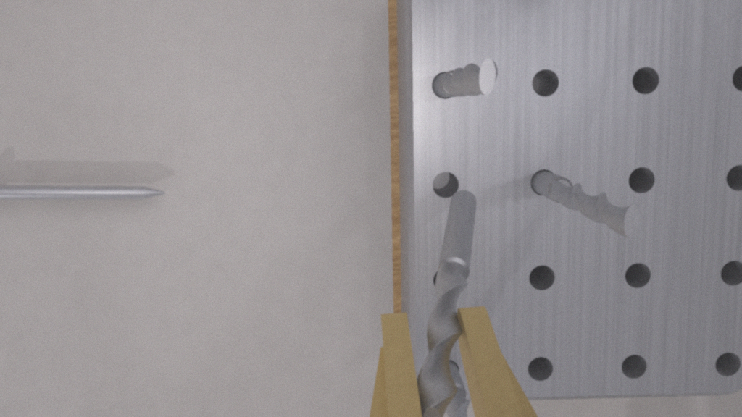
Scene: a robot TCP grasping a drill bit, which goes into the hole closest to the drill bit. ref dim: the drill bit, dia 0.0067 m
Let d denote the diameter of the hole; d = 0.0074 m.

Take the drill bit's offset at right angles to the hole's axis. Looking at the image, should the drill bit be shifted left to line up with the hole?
Yes

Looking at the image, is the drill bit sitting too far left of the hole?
No

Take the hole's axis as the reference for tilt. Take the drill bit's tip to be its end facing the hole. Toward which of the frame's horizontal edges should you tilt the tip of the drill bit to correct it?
Toward the bottom edge

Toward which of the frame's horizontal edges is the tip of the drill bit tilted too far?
Toward the top edge

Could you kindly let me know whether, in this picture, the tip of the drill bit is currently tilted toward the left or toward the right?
The tip is tilted toward the right.

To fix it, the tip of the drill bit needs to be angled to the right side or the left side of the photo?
It needs to be angled to the left side.

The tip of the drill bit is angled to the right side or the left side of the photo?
It is angled to the right side.

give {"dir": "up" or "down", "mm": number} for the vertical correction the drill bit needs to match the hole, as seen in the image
{"dir": "up", "mm": 2}

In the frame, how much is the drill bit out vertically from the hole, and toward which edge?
2 mm, toward the bottom edge
